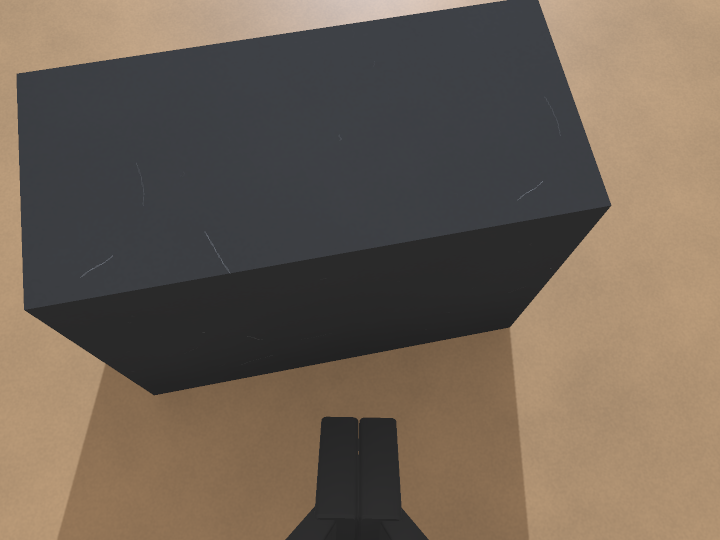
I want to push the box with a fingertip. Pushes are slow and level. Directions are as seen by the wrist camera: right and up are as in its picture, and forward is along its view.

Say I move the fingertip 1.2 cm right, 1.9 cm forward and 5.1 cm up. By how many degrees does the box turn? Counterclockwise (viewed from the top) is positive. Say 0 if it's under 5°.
33
